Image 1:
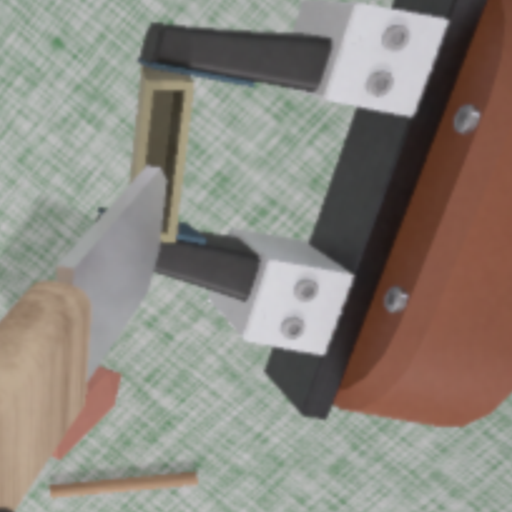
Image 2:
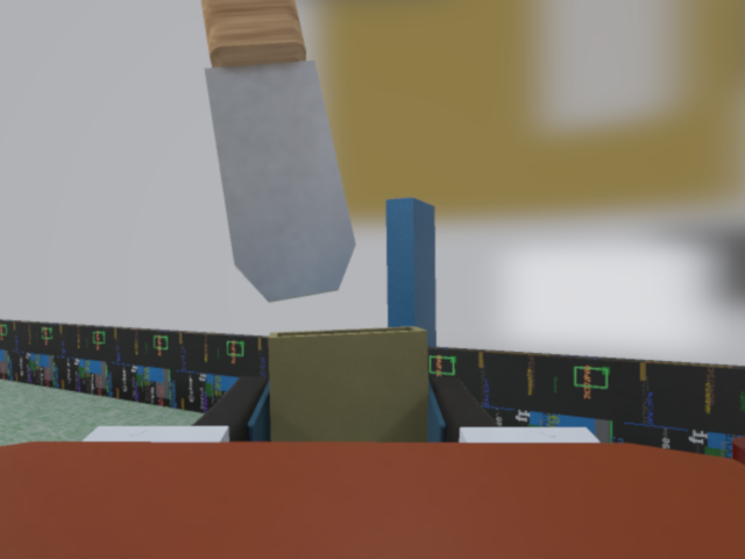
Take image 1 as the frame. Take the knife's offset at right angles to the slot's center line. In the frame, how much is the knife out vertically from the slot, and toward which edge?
8.0 mm, toward the bottom edge
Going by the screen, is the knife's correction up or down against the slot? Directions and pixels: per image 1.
The correction is up on the screen.
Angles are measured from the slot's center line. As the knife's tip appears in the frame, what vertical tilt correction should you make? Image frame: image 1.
Tip tilted down
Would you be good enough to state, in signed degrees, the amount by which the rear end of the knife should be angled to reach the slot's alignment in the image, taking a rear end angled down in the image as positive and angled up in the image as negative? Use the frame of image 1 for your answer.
-8°
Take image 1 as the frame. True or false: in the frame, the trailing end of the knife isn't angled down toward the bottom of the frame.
False
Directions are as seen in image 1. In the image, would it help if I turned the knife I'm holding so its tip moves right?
No
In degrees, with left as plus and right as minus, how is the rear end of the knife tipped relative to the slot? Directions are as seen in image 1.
+16°
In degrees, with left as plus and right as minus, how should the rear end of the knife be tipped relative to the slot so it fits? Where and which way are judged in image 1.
-16°
